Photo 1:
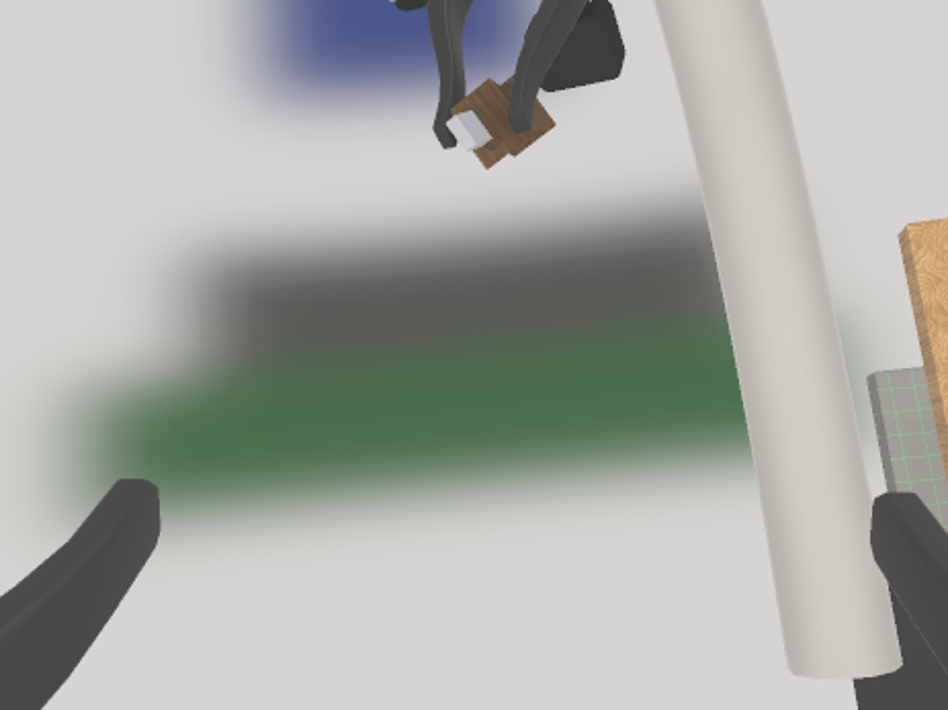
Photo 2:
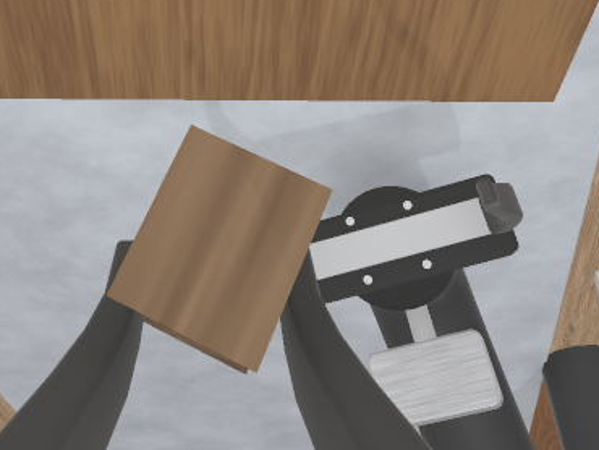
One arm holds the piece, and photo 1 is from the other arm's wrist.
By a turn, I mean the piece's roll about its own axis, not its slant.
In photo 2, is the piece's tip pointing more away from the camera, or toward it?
away

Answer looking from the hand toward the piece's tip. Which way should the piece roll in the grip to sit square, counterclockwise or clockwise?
counterclockwise

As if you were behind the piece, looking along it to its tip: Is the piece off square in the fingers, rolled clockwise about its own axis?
yes

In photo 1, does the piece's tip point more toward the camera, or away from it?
toward

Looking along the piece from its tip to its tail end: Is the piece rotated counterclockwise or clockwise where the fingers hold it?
counterclockwise

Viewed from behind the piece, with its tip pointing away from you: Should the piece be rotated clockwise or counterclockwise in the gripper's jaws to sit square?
counterclockwise
